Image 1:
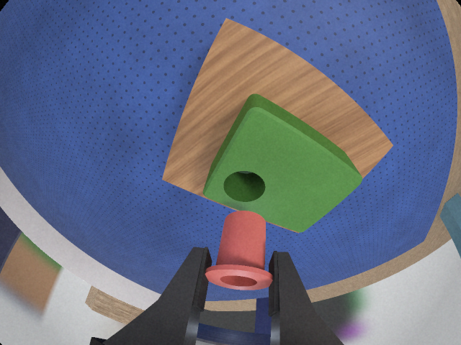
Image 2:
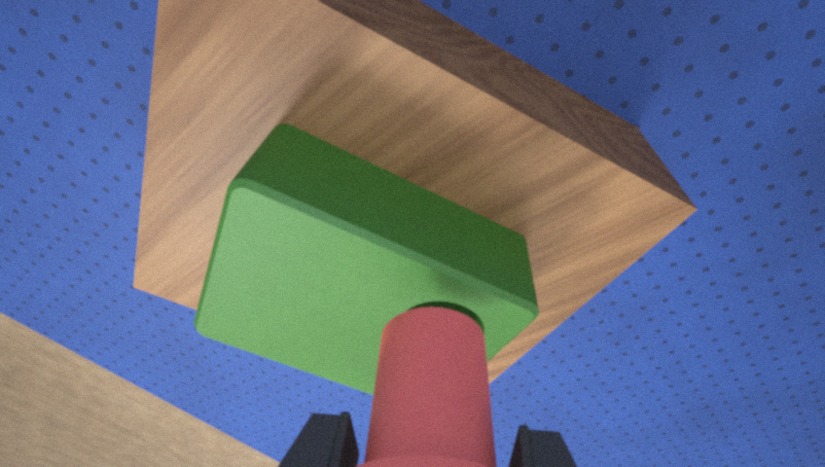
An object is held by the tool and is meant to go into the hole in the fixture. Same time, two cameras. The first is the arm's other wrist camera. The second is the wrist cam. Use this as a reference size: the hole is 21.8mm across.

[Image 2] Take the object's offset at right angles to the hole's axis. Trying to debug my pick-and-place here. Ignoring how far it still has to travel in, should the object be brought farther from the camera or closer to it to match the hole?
Farther
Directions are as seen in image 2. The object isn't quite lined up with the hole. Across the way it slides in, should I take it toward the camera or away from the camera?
away
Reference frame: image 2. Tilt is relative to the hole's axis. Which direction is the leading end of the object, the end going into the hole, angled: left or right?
left
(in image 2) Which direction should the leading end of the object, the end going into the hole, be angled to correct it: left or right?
right
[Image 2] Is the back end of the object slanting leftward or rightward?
It slants rightward.
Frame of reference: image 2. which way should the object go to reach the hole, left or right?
right
